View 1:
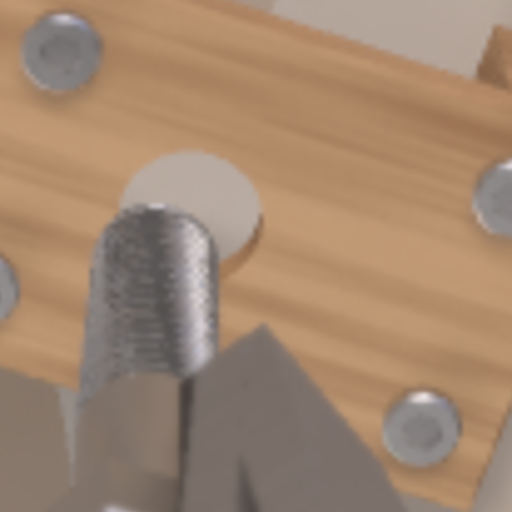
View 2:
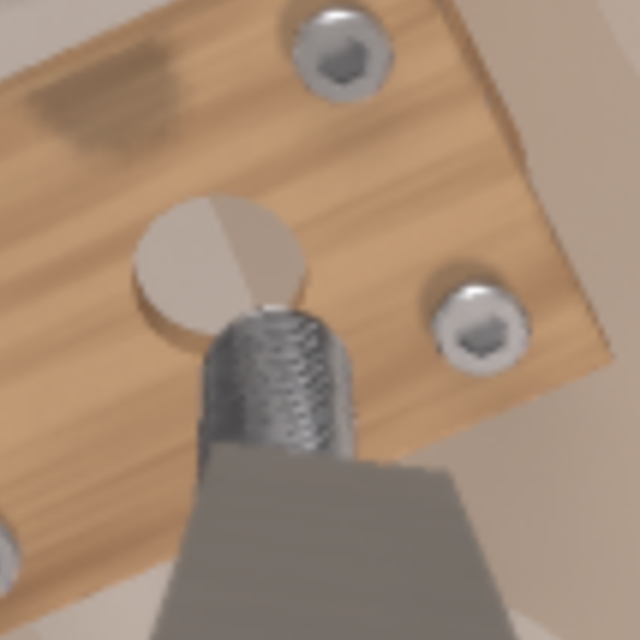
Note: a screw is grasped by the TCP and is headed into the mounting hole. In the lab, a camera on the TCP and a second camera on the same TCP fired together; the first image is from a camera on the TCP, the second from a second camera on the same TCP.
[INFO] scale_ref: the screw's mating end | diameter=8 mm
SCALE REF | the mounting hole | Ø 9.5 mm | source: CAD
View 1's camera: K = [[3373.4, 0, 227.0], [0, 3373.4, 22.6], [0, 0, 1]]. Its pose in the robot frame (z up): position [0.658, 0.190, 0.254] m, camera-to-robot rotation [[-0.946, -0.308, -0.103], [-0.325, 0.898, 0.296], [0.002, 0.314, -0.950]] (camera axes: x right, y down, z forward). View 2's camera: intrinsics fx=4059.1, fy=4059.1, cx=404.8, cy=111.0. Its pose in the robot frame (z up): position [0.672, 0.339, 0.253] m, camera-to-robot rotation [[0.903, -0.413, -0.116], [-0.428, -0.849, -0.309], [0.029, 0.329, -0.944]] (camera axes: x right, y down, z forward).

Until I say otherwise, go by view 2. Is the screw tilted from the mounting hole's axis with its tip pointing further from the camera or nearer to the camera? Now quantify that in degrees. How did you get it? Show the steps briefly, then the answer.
Tip at [276, 374]
10 mm back along its center line: [276, 454]
If it were straight, that would be at [276, 454]
The difference has a component of 0.0 px further from the camera
At about 18.75 px/mm, that's 0.0 / 18.75 = 0.0 mm
Its rear end leans asin(0.0 / 10) = 0° that way
=> 0 degrees
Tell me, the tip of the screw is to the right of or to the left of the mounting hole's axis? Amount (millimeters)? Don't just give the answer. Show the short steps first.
Tip at [276, 374], mounting hole at [219, 277]
Gap along the axis ≈ 12.8 mm
Pushed straight in, it lands at [277, 282]
Its miss has a component of 57.8 px to the right
Scale that way ≈ 18.47 px/mm
Offset = 57.8 / 18.47 = 3.1 mm
=> 3.1 mm right
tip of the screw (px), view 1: [155, 259]
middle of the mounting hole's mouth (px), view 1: [190, 219]
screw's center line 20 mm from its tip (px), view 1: [149, 395]
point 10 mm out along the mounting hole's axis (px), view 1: [188, 278]
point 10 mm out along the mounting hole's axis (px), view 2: [216, 348]
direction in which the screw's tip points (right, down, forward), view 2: [-0.03, -0.33, 0.94]
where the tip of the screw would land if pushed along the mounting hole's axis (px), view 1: [159, 185]
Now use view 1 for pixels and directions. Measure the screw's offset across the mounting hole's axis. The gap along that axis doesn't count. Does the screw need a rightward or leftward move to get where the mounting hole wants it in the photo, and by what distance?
Rightward, 2.1 mm
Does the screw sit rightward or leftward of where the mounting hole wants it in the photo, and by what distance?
Leftward, 2.1 mm
